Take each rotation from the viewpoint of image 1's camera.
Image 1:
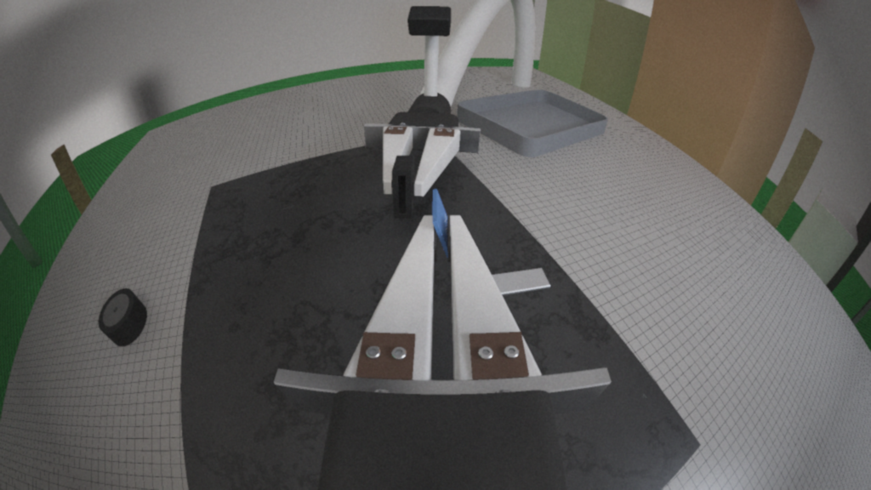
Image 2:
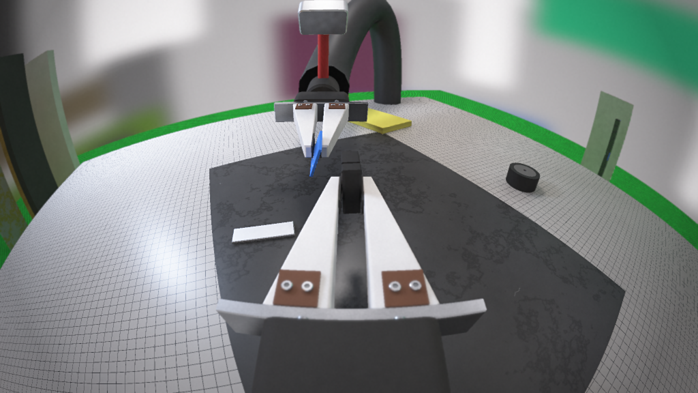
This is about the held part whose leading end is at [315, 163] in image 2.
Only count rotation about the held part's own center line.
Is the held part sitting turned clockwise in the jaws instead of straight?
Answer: no
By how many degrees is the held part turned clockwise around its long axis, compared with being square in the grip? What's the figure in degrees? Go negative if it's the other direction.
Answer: -17.9
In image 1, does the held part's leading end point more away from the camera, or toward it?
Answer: away
